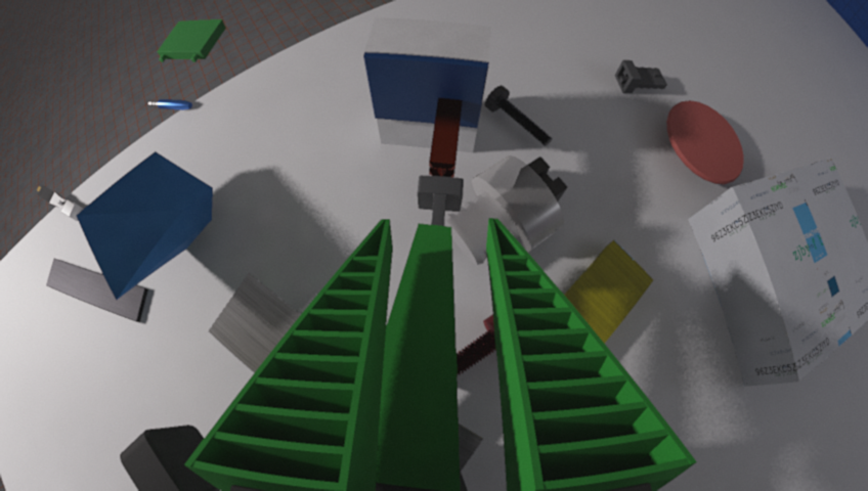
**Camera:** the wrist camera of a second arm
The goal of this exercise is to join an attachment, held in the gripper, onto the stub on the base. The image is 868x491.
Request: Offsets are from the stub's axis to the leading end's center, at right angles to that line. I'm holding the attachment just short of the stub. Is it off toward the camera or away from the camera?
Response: It's off toward the camera.
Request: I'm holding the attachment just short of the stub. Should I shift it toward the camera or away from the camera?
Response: I should shift it away from the camera.
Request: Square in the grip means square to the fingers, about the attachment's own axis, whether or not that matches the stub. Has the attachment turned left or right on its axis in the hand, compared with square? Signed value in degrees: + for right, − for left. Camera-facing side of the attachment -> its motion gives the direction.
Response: 0.0
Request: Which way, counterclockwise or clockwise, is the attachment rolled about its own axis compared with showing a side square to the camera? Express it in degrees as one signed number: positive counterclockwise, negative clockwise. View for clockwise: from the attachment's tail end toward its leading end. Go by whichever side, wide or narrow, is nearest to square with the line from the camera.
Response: 0.4
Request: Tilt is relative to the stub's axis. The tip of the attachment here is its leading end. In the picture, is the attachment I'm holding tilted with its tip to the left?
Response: Yes
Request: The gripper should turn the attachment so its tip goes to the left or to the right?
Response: So the tip goes to the right.
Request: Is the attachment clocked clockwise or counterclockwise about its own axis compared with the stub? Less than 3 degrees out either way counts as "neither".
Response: neither
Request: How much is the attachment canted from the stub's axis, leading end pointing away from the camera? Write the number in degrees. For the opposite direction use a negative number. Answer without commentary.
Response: -1.7
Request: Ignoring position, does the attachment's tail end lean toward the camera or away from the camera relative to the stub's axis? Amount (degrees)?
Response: Away, 1.7 degrees
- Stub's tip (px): [441, 173]
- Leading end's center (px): [440, 185]
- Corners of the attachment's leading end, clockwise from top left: [418, 174], [464, 177], [460, 196], [419, 193]
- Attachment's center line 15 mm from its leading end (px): [438, 216]
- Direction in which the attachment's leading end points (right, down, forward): [0.07, -0.95, 0.29]
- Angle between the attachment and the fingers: 3.0 degrees
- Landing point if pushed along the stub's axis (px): [442, 168]
